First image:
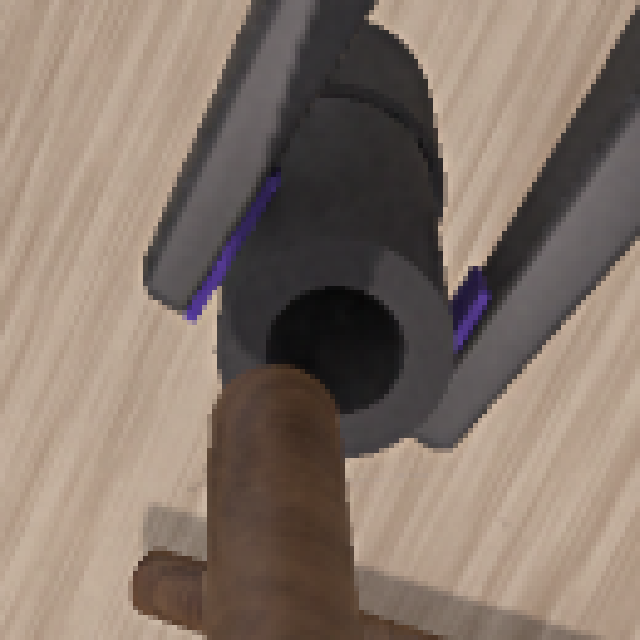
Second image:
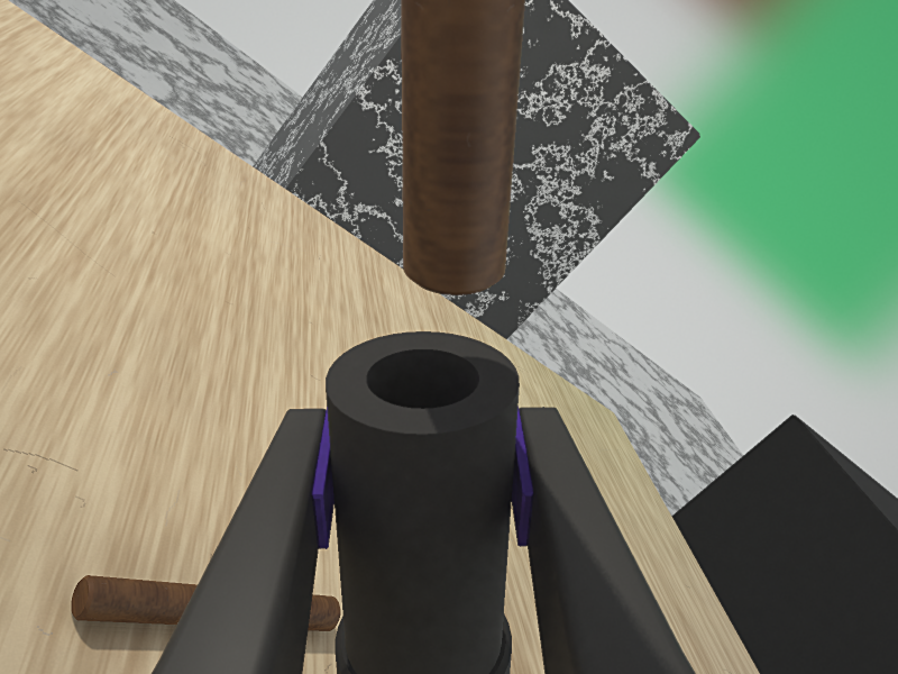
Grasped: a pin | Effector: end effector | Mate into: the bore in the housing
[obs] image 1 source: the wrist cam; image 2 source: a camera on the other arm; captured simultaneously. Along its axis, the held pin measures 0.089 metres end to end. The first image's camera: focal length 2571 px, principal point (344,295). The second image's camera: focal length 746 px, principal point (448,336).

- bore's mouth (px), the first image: (335,351)
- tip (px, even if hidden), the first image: (273,423)
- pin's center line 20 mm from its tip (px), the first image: (277,510)
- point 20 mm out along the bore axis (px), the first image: (338,442)
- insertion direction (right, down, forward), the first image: [-0.02, -0.37, 0.93]
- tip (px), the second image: (454,274)
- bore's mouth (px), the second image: (422,376)
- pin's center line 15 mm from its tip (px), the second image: (458,146)
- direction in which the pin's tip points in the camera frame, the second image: [-0.03, 0.85, 0.53]
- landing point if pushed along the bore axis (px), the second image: (452,355)
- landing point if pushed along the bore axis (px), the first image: (274,375)
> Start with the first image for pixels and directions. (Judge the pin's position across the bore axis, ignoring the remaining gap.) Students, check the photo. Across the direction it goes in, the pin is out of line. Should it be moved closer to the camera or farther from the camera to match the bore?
Closer
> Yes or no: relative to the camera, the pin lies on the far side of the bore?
Yes
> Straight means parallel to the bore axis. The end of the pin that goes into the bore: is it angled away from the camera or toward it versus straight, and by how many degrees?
Away from the camera, 4°
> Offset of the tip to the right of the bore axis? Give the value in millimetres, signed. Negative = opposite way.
-5.7
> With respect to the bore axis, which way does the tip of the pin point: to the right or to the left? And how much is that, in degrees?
1 degree left
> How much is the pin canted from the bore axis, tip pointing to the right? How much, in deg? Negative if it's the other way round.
-1
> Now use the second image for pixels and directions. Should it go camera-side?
Yes.
